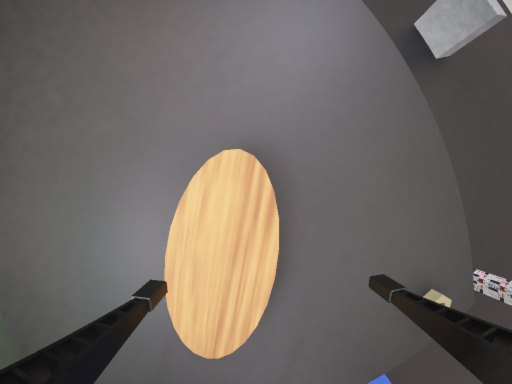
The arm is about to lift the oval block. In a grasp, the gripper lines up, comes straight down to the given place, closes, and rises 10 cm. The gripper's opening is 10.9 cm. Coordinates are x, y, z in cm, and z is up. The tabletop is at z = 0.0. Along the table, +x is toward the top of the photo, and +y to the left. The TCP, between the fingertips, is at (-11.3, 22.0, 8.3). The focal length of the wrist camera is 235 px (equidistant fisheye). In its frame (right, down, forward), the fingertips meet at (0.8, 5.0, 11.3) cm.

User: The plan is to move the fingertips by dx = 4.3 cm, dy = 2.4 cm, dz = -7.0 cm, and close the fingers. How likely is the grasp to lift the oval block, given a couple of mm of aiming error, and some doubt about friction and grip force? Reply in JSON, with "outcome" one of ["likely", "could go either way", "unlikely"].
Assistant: {"outcome": "likely"}

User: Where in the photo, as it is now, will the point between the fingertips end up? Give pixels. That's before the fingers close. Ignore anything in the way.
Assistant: (233, 202)
